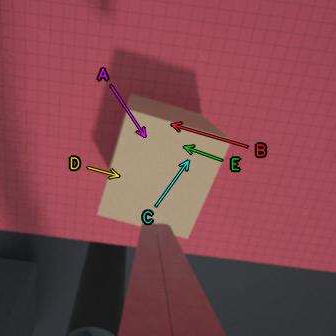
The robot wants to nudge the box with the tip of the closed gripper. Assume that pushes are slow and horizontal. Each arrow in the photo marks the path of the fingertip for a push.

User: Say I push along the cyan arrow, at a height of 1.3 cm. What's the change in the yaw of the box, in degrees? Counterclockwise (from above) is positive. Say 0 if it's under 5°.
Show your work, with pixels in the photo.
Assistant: The push goes from (156, 205) to (188, 161).
In the photo, it goes mostly up.
The center of mass is at (156, 158). Projected to the push's height, it's at (153, 146).
The push's line passes right of the center of mass.
Pushing up, right of the center of mass, turns it counterclockwise.
Answer: 37
